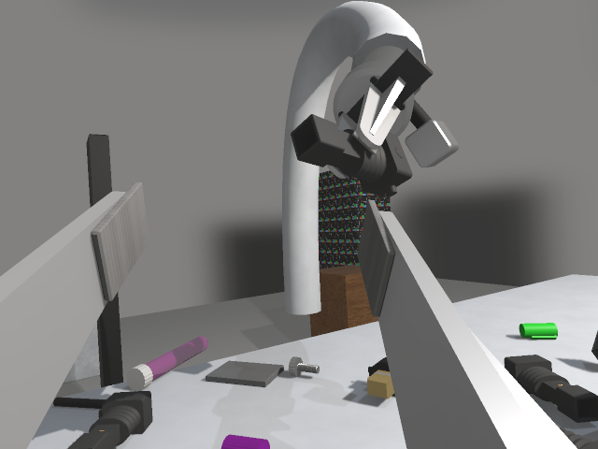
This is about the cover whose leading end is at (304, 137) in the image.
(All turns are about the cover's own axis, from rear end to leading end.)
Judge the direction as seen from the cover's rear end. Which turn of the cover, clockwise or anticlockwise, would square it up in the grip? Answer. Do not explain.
clockwise
